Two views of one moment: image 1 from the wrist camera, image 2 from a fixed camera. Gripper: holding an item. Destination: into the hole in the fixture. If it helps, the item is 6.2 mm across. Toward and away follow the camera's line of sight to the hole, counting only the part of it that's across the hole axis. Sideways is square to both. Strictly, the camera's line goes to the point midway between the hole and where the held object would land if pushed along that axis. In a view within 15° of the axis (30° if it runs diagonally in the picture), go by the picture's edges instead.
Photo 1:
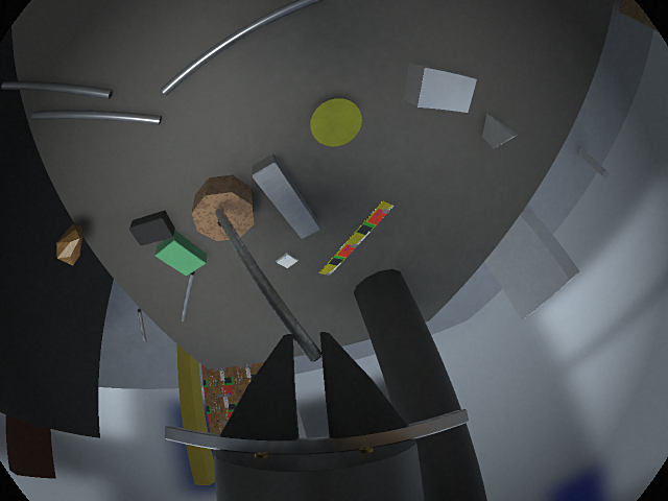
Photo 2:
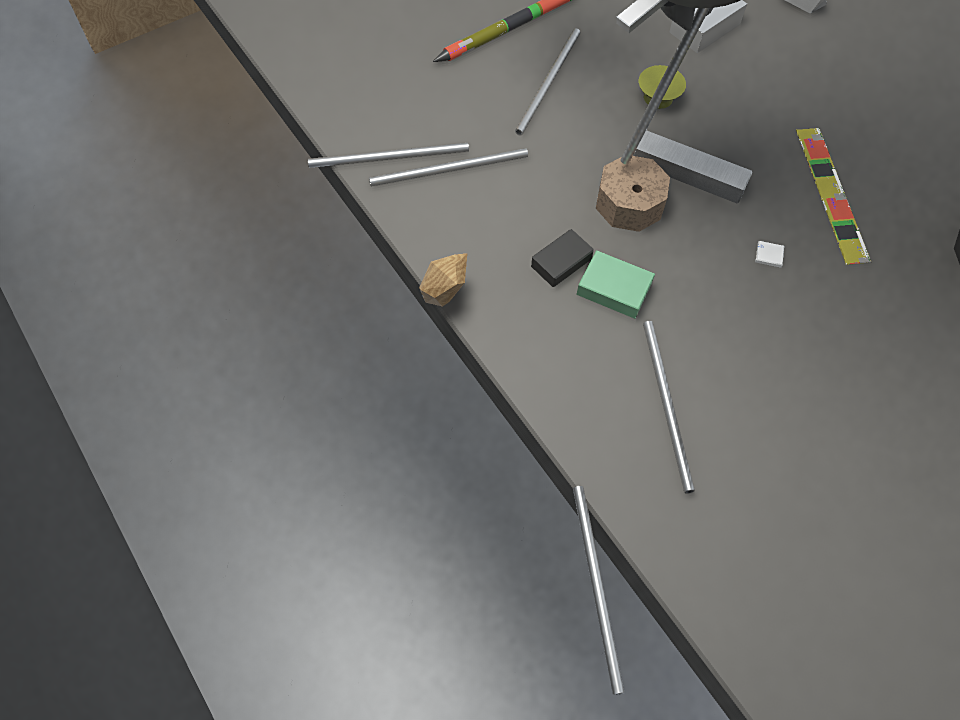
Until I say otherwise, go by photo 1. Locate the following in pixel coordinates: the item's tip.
(219,212)
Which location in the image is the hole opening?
(222,223)
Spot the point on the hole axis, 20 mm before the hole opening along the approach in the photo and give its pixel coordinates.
(221,243)
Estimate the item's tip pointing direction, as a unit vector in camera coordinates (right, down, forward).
[-0.61, -0.63, 0.48]
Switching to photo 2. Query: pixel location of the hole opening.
(637,187)
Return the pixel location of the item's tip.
(624,161)
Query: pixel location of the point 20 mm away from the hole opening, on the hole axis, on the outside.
(642,168)
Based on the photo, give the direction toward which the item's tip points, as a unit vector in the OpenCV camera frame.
[-0.30, 0.64, 0.71]
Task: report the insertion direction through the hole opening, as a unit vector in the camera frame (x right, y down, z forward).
[-0.01, 0.47, 0.88]
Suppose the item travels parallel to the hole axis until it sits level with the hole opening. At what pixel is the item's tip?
(622,169)
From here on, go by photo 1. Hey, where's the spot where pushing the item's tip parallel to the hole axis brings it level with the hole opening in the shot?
(219,204)
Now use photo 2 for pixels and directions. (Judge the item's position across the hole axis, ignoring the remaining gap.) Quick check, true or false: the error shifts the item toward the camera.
False
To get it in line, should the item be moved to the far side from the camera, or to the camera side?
To the camera side, 13 mm.
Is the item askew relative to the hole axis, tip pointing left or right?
left
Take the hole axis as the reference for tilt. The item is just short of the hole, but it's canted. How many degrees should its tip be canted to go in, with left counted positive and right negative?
-12°
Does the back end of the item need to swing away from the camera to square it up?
No
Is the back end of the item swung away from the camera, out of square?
Yes
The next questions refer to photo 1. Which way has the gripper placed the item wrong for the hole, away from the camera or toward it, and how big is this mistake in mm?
Toward the camera, 17 mm.
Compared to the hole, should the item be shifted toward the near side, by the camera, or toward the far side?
Toward the far side, 17 mm.
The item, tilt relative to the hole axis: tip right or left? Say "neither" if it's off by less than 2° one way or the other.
left
